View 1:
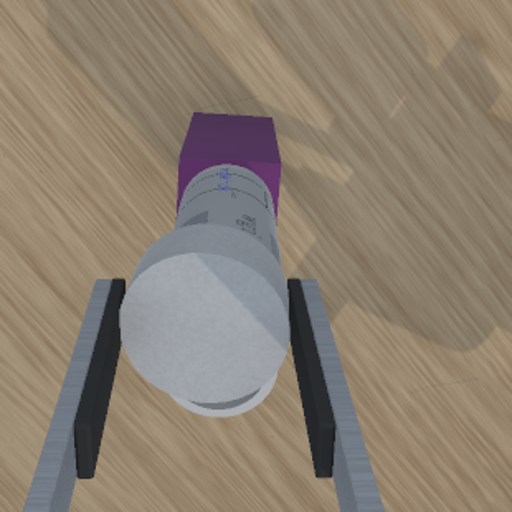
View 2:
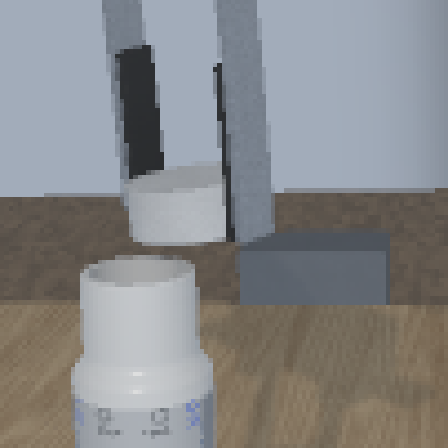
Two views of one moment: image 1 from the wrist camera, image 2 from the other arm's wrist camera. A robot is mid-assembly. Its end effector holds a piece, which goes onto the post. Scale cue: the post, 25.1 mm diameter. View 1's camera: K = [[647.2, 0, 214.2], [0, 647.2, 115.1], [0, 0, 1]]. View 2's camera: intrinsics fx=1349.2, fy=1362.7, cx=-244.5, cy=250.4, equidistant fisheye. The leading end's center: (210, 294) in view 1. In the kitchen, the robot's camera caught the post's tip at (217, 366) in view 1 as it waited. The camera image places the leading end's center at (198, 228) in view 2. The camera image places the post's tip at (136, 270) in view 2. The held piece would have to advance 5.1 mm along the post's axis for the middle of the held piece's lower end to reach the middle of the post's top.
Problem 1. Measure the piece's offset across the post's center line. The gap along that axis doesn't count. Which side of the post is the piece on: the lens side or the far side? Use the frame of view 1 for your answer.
the lens side
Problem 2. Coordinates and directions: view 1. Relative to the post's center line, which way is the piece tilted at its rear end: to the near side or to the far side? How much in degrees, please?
Far side, 3°
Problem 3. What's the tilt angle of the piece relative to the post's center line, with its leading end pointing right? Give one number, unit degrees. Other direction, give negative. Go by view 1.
3
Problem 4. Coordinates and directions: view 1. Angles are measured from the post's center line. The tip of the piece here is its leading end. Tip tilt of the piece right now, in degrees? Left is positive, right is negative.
-3°
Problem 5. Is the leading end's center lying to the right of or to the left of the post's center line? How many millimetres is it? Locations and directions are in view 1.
Left, 2.5 mm
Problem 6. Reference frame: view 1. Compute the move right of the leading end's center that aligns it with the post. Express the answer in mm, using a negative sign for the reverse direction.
2.5
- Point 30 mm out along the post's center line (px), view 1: (209, 479)
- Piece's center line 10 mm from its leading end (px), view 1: (204, 325)
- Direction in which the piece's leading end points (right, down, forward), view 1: [0.10, -0.27, 0.96]
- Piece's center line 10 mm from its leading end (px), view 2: (192, 183)
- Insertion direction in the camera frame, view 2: [0.13, 0.97, 0.21]
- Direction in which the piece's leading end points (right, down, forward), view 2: [0.19, 0.97, 0.18]
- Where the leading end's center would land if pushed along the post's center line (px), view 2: (199, 251)
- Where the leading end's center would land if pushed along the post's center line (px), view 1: (211, 281)
